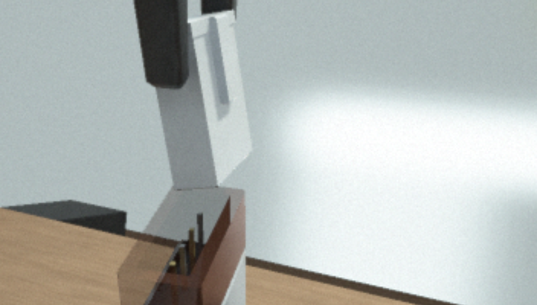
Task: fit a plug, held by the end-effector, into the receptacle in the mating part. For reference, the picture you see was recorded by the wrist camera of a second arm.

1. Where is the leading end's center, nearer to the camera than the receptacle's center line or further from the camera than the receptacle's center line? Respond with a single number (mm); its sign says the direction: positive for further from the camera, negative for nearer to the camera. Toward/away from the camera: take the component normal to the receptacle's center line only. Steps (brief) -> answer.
Leading end at [216, 169], receptacle at [186, 228]
Gap along the axis ≈ 2.8 mm
Pushed straight in, it lands at [216, 185]
Its miss has a component of 41.9 px further from the camera
Scale that way ≈ 3.59 px/mm
Offset = 41.9 / 3.59 = 11.7 mm
=> 11.7

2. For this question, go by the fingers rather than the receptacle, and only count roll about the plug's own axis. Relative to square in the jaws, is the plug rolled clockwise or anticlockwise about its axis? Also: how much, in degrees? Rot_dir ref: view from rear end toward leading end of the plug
Anticlockwise, 1 deg

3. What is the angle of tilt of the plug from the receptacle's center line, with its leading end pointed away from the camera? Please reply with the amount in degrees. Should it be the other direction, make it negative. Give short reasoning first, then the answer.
If it were straight, the plug would be seen about 60° from end-on
It's seen about 76° from end-on
Its rear end leans 76 - 60 = 16° further from the camera, so its leading end points nearer to the camera
=> -16

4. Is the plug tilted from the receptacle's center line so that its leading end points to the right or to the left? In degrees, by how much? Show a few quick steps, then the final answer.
Leading end at [216, 169]
20 mm back along its center line: [194, 41]
If it were straight, that would be at [212, 47]
The difference has a component of 17.4 px to the left
At about 6.88 px/mm, that's 17.4 / 6.88 = 2.5 mm
Its rear end leans asin(2.5 / 20) = 7° that way, so its leading end points to the right
=> Right, 7 deg

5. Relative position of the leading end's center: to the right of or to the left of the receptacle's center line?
Right

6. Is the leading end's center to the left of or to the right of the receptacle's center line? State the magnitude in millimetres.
Right, 4.8 mm
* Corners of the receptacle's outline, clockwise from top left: [183, 189], [230, 194], [189, 276], [135, 267]
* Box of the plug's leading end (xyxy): [174, 151, 252, 191]
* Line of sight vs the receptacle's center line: 56 deg
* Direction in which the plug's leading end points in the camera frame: [0.16, 0.96, 0.23]
